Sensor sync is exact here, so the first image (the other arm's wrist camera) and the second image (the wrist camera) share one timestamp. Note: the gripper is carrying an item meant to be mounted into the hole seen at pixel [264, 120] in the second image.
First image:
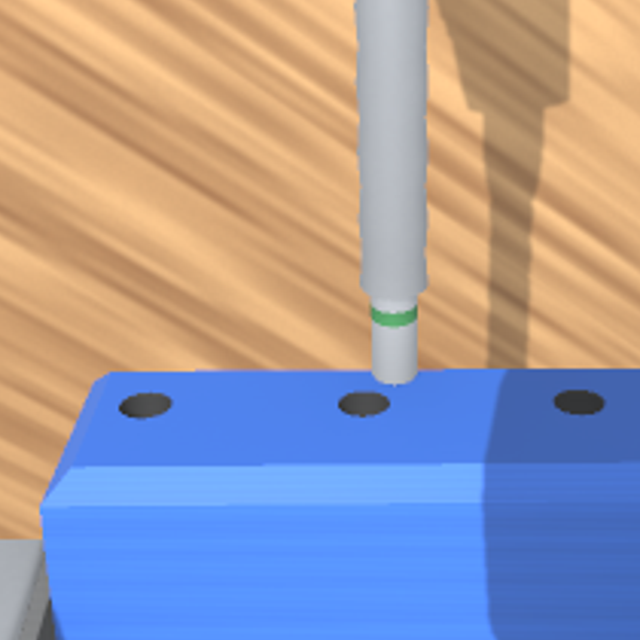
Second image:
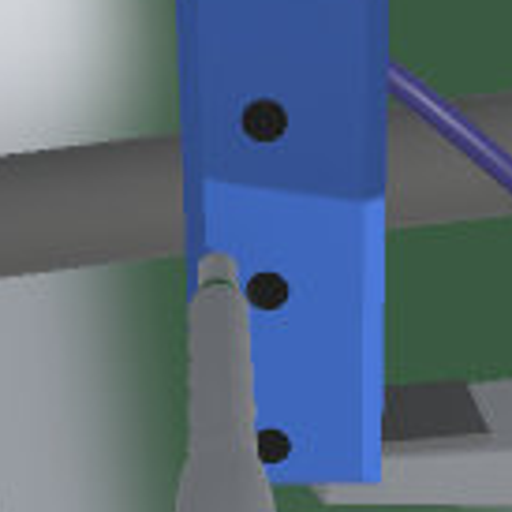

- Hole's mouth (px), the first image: (579, 402)
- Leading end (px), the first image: (394, 373)
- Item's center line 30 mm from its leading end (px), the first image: (392, 78)
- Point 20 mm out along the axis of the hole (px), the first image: (589, 202)
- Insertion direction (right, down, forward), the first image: [-0.01, 0.92, 0.39]
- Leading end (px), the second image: (217, 269)
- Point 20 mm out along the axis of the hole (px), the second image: (261, 198)
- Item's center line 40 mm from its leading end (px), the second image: (223, 471)
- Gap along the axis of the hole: 0.3 mm
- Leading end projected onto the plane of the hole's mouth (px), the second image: (217, 268)
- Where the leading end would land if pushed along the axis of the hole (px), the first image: (394, 375)

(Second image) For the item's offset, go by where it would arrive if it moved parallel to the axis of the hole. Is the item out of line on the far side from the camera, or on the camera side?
On the far side from the camera, 17.7 mm.

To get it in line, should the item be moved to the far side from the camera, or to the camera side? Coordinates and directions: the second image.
To the camera side, 17.7 mm.

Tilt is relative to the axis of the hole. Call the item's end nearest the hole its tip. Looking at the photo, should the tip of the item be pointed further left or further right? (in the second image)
It should be pointed further right.

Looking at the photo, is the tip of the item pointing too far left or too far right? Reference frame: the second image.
It's pointing too far left.

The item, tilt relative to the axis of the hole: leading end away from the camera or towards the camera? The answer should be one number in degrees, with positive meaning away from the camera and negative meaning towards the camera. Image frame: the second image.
0

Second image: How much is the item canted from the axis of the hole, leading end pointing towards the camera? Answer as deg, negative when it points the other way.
0
